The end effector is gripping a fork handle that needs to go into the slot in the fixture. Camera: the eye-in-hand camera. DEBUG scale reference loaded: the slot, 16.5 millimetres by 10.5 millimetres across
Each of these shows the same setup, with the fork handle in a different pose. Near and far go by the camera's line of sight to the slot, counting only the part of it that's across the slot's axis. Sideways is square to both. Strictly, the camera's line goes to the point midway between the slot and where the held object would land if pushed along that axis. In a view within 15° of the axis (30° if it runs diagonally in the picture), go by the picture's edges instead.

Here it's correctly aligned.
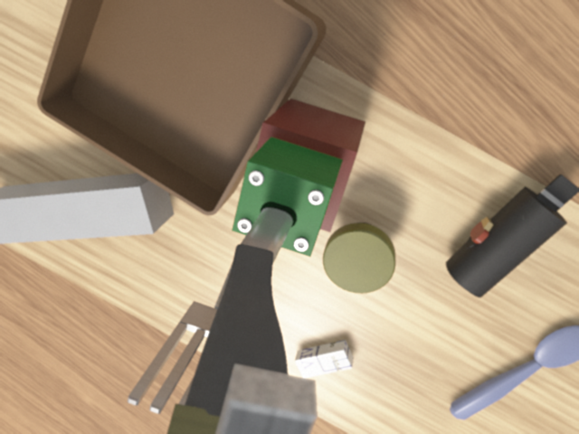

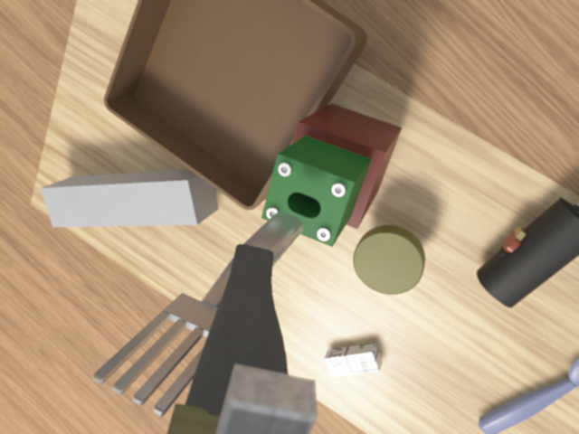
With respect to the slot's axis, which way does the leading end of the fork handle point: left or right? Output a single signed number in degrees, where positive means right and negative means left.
0
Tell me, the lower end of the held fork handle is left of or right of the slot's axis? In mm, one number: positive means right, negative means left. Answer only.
0
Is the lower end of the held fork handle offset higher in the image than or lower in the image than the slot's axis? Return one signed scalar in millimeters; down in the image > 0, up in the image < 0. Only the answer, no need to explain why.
0
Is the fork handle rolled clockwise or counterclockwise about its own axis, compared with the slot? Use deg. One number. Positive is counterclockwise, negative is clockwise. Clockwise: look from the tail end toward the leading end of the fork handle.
0
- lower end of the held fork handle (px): (290, 220)

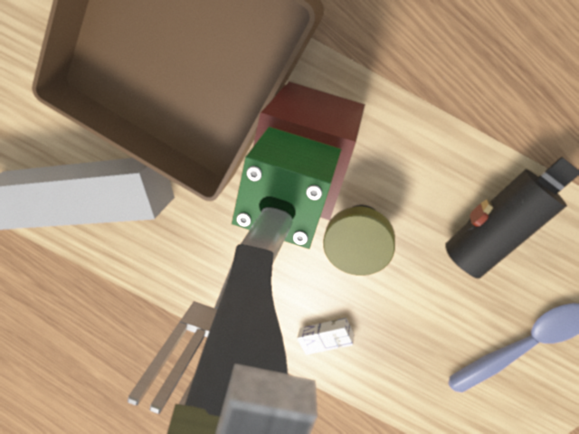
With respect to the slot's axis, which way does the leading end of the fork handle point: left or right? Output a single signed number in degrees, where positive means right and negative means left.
2
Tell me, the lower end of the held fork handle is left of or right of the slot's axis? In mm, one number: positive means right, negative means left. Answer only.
2
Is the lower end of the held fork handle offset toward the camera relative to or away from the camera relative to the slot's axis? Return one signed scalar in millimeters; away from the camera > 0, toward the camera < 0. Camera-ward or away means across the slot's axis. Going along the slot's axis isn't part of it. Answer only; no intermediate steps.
1
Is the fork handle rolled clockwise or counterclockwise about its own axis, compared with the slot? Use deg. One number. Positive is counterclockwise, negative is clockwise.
0
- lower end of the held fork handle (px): (278, 215)

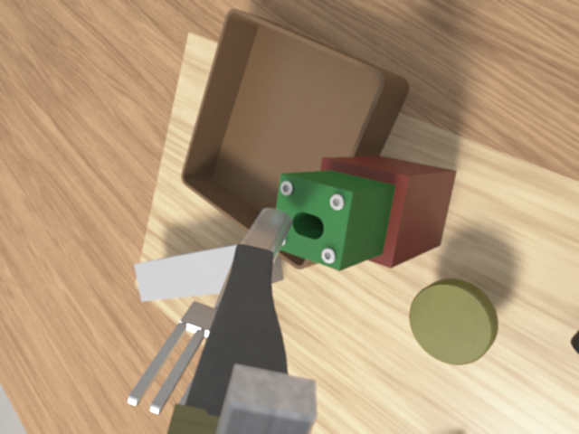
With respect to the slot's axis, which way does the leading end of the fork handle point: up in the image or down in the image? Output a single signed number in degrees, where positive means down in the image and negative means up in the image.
-21
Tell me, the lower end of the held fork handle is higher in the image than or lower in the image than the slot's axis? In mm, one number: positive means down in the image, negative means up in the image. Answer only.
-7
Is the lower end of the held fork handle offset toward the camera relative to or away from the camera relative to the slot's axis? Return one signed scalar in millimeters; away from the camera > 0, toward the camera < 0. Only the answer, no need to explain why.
8
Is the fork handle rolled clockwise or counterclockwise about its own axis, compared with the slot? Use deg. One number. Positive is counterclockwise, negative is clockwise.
-12
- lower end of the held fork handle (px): (278, 215)

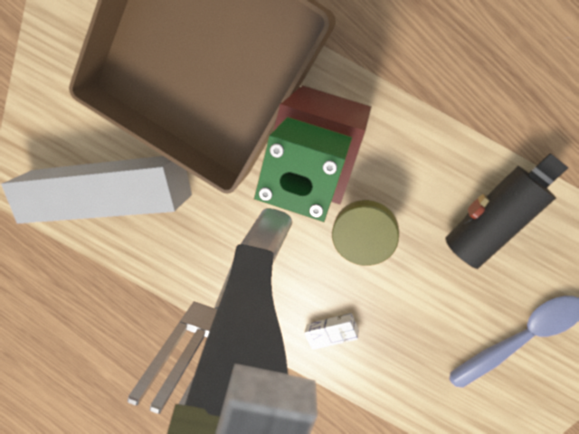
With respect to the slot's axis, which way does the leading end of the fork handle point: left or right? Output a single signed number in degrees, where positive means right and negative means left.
0
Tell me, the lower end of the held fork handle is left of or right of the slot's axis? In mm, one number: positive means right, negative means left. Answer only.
0
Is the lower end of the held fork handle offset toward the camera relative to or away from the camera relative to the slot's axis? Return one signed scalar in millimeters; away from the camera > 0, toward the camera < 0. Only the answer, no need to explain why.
4
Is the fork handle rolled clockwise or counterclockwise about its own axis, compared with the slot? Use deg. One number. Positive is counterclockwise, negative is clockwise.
0
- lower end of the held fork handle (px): (278, 215)
